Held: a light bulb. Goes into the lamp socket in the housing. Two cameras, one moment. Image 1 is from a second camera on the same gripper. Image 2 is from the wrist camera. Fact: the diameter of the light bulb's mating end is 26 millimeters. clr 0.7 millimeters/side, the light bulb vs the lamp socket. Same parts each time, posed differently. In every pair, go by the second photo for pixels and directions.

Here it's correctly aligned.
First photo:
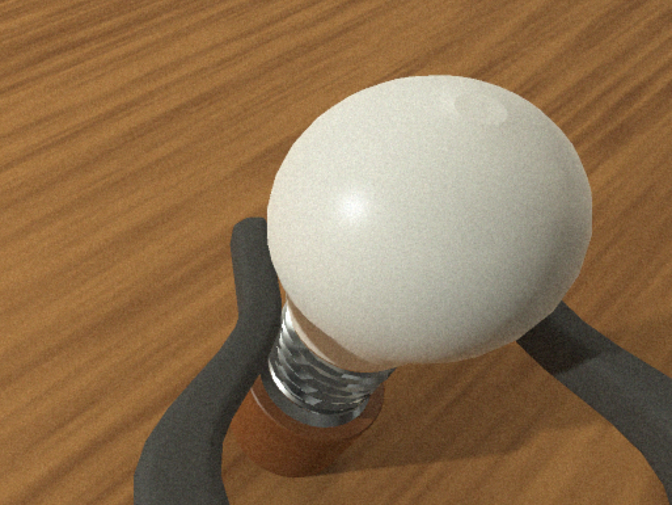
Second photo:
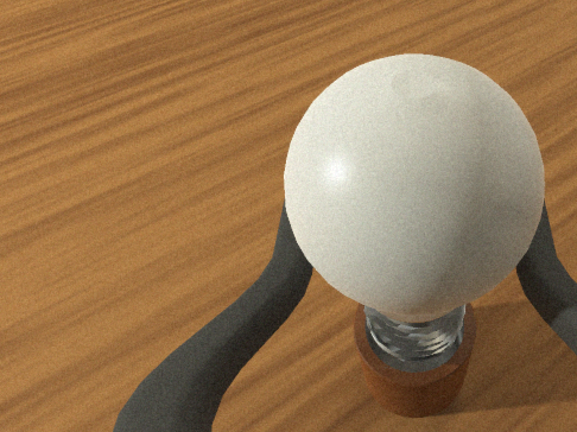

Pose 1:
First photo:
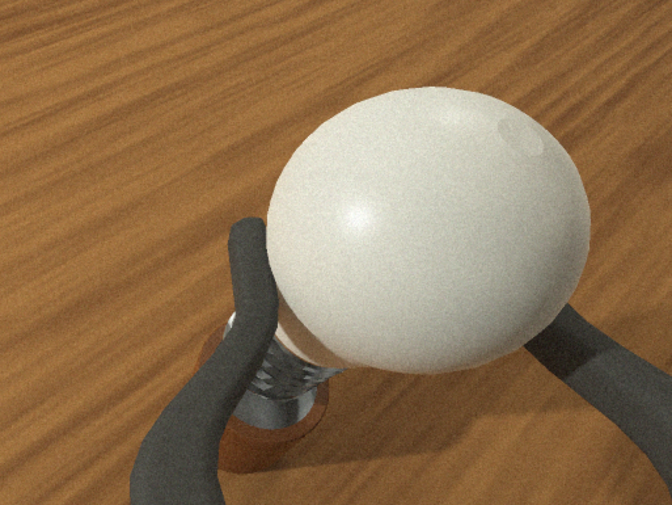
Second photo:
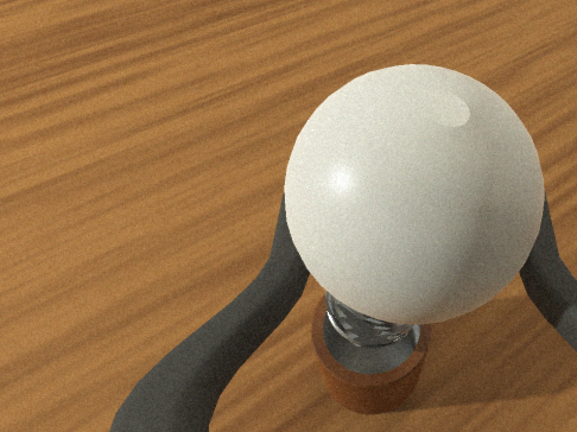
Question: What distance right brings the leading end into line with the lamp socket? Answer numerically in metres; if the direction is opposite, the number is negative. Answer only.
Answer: 0.000
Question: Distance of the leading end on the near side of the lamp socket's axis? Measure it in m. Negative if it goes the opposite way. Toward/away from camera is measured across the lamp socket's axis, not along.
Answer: -0.003
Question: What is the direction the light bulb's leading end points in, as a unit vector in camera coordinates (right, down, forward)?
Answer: [-0.21, 0.50, 0.84]

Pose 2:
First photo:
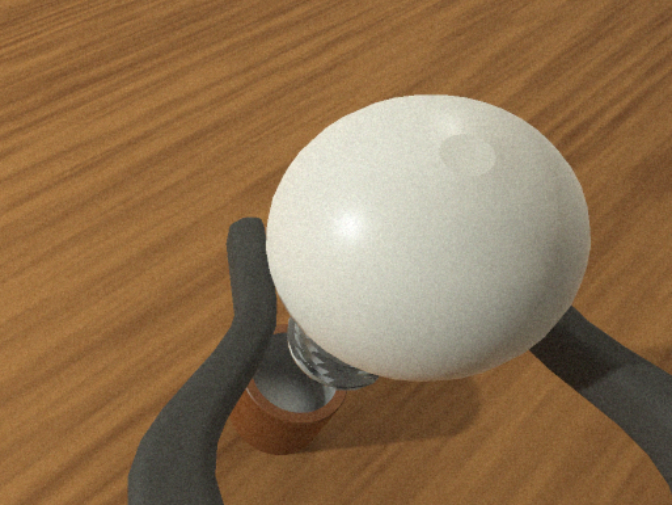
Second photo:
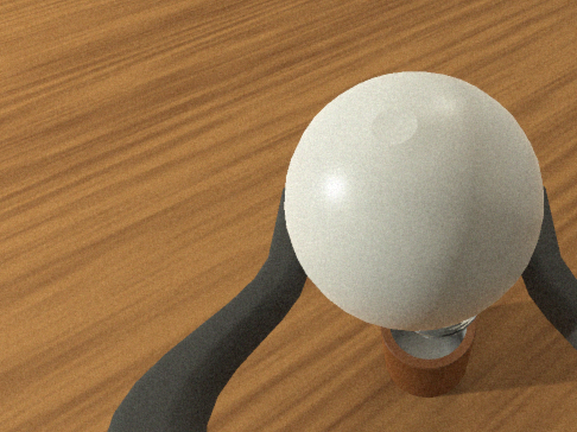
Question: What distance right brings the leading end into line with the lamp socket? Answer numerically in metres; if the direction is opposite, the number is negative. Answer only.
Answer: -0.002
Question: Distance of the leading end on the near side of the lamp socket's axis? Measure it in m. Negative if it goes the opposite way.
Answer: 0.008
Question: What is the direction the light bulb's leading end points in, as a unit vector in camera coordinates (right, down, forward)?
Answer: [0.12, 0.44, 0.89]
